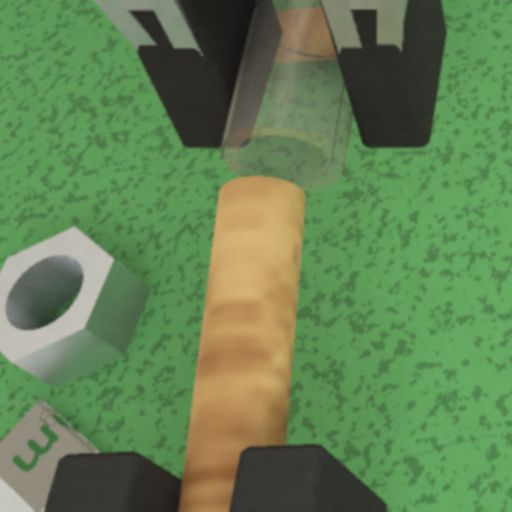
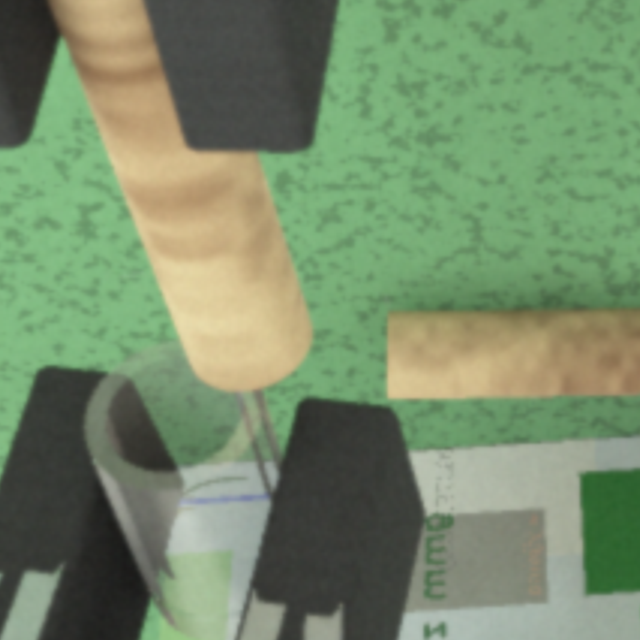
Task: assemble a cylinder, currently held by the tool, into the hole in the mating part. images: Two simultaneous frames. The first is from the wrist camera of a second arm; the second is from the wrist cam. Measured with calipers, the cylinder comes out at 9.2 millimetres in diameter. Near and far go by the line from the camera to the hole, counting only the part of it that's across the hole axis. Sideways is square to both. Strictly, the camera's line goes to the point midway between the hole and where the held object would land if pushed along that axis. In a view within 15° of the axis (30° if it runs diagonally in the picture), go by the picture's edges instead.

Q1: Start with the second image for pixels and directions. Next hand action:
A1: Swing the cylinder's rear end 5° towards the camera, pivoting on its leading end. Shift the cylinder 6.7 mm left and 3.5 mm towards the camera. Then guide it straight in.
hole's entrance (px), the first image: (283, 160)
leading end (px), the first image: (263, 196)
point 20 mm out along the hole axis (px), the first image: (249, 335)
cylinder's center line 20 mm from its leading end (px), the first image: (245, 368)
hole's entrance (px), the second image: (174, 412)
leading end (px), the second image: (250, 341)
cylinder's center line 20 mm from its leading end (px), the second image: (184, 154)
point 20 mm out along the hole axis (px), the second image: (113, 242)
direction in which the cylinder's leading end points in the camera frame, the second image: [0.09, 0.70, 0.71]
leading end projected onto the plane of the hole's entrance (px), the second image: (251, 345)
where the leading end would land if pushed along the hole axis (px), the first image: (263, 192)
